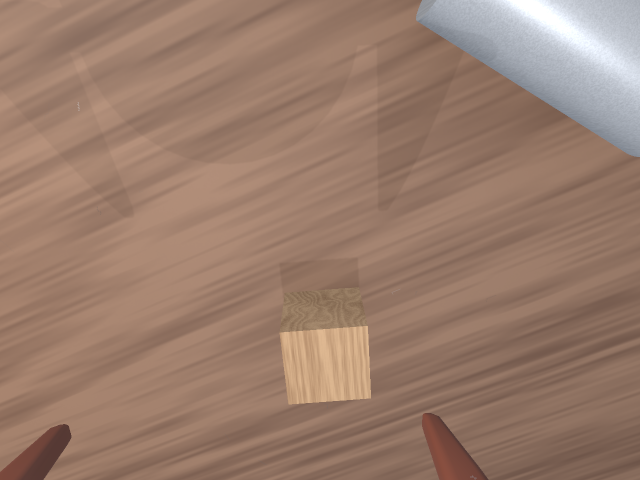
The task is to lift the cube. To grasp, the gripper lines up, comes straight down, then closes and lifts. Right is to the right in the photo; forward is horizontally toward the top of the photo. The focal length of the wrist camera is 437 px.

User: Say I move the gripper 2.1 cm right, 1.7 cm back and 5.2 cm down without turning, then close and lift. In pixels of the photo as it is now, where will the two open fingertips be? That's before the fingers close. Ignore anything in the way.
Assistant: [205, 364] and [441, 357]

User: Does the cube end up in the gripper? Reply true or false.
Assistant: true

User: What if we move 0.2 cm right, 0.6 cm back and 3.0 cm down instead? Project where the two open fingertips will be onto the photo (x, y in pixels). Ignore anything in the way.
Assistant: [128, 378] and [405, 369]

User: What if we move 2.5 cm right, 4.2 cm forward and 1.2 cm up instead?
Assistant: [122, 305] and [575, 292]

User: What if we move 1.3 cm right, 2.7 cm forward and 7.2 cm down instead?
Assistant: [187, 238] and [417, 231]

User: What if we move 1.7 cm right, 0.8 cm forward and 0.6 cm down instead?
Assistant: [140, 390] and [483, 379]

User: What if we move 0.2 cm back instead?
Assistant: [71, 437] and [421, 426]

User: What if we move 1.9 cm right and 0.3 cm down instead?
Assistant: [149, 423] and [492, 412]

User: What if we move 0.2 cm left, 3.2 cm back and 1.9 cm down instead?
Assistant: [115, 467] and [395, 458]
